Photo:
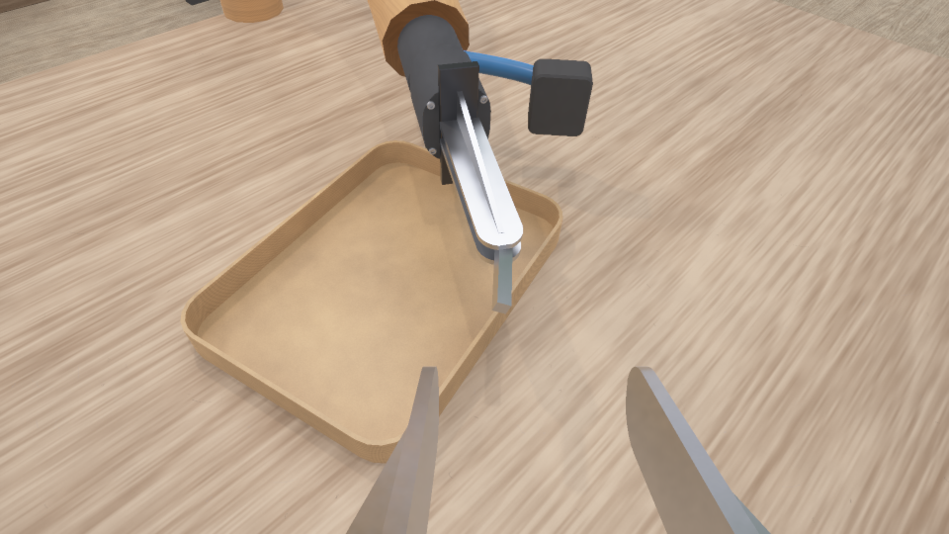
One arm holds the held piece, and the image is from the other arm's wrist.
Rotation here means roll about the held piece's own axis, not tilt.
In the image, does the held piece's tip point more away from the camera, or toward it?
toward
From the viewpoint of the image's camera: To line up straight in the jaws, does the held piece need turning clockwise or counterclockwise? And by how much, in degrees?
counterclockwise, 19 deg
